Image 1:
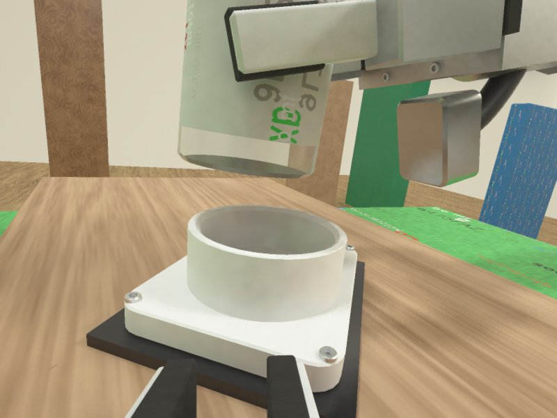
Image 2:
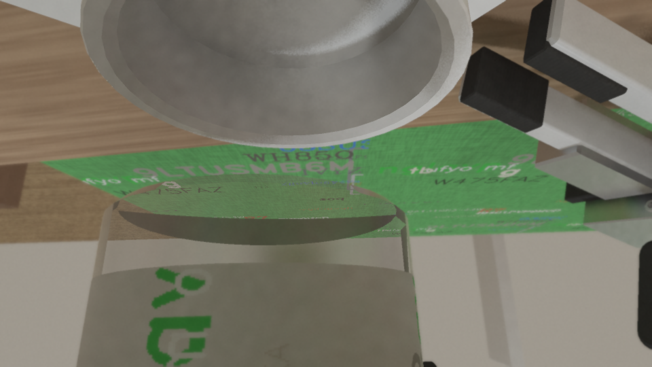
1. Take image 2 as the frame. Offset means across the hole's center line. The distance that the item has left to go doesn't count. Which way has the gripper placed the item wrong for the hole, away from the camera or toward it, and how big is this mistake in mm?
Away from the camera, 11.8 mm.

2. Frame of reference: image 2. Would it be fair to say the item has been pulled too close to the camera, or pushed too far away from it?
pushed

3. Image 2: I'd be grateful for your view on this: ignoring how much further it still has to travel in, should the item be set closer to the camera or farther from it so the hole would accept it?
closer

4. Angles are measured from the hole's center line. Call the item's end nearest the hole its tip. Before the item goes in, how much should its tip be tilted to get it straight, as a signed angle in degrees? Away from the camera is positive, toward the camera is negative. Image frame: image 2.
-3°

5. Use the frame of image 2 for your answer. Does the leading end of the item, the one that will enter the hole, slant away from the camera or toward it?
away

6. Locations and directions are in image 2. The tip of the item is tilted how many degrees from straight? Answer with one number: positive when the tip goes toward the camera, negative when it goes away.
-3°

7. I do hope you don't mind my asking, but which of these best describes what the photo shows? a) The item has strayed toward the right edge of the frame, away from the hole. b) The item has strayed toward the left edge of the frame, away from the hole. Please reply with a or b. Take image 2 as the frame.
b

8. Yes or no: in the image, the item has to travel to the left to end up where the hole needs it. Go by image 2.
No
